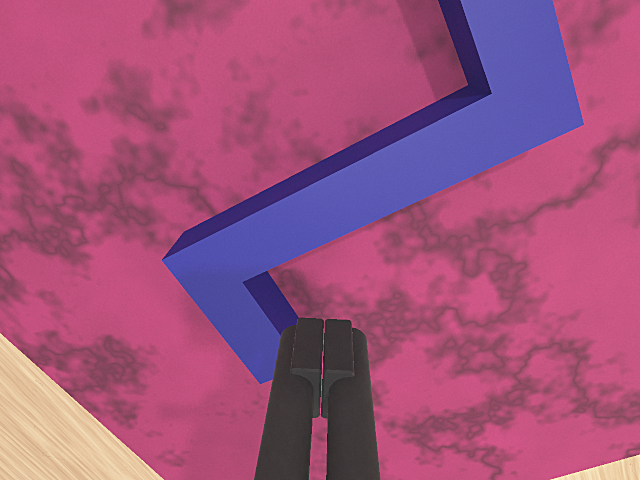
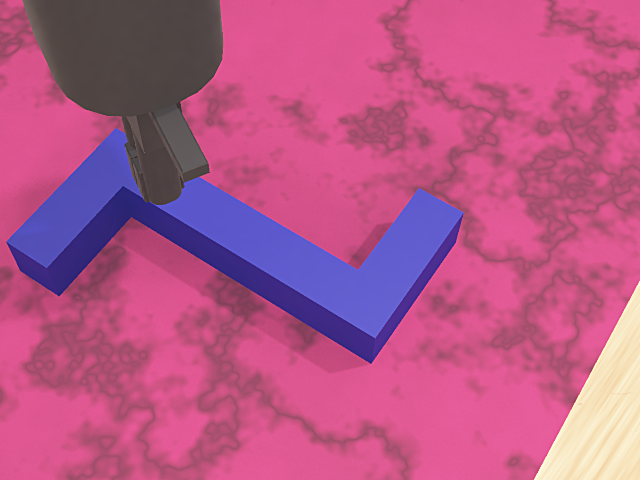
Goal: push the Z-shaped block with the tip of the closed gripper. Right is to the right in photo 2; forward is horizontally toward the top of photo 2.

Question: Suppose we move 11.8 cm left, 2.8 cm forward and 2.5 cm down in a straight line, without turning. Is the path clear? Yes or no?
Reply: Yes
